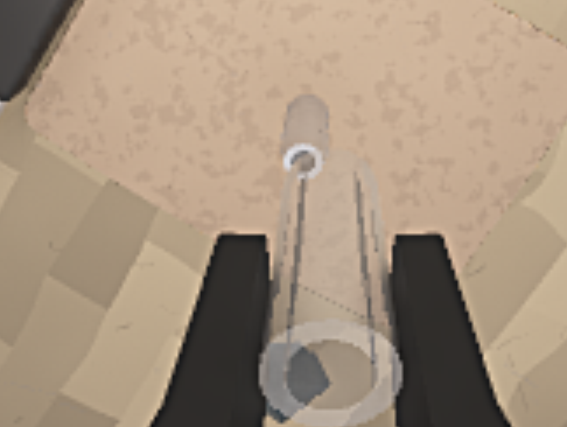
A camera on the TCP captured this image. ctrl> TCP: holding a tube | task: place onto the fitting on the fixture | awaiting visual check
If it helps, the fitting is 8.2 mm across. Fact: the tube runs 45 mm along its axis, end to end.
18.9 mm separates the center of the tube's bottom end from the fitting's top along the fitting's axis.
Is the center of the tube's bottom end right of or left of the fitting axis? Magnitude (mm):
right, 4.2 mm
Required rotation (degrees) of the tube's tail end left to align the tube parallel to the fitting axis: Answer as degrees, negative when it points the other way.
0
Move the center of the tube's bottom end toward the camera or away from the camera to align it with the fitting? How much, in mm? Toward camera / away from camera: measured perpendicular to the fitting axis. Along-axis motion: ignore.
away, 3.5 mm
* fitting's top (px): (303, 162)
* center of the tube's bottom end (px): (330, 190)
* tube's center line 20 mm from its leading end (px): (330, 256)
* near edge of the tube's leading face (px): (332, 147)
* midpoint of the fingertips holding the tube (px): (330, 284)
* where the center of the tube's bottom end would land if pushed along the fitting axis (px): (330, 143)
